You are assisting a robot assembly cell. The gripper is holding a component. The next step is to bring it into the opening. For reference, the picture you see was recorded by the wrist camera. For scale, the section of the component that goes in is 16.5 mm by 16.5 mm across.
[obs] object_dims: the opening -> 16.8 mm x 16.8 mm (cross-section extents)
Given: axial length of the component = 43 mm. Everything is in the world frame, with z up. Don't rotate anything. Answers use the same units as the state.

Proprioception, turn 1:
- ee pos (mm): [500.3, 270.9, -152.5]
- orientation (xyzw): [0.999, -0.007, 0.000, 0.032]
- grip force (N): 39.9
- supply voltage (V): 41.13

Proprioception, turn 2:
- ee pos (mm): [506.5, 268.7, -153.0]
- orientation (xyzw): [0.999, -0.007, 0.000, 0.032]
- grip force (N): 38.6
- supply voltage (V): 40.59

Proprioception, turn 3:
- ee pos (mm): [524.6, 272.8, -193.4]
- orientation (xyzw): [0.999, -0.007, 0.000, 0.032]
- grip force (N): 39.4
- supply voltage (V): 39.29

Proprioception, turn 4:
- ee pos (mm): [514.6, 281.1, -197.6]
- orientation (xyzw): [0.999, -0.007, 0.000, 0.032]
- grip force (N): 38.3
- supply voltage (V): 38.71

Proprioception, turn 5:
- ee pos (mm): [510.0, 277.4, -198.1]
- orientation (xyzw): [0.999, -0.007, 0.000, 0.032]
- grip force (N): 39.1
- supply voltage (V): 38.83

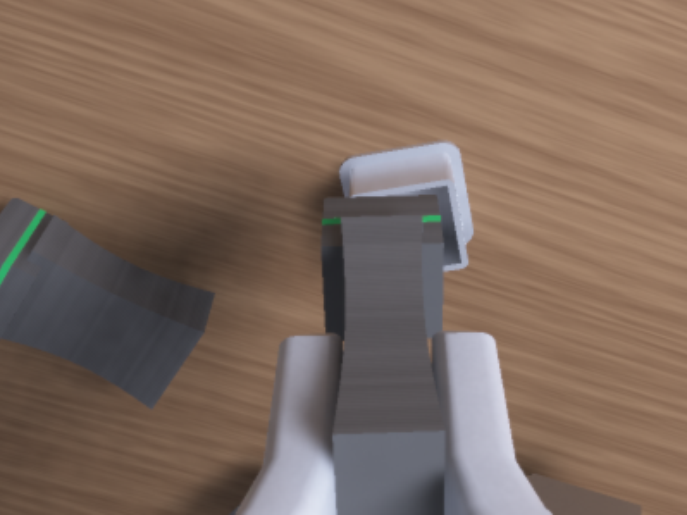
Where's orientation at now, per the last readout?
[0.999, -0.007, 0.000, 0.032]
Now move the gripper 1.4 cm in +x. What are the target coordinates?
[524.0, 277.4, -198.1]
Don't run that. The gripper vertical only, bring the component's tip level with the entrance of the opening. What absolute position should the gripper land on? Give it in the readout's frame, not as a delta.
[510.0, 277.4, -221.1]
